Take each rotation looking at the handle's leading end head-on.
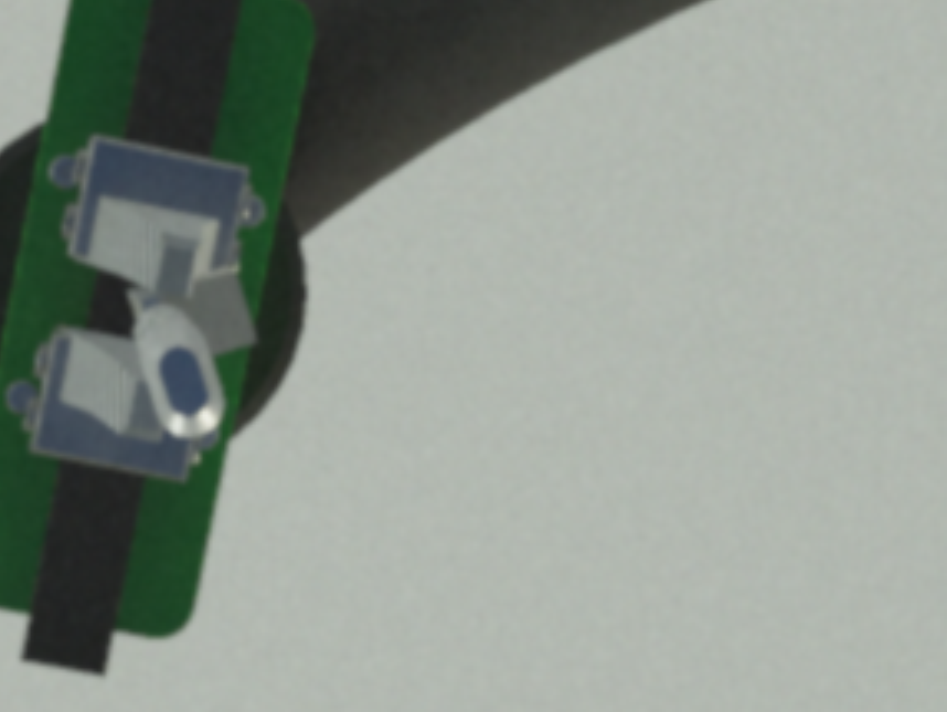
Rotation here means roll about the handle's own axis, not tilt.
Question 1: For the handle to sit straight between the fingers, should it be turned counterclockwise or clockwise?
Clockwise
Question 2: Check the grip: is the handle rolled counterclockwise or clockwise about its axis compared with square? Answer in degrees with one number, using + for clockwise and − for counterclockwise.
-29
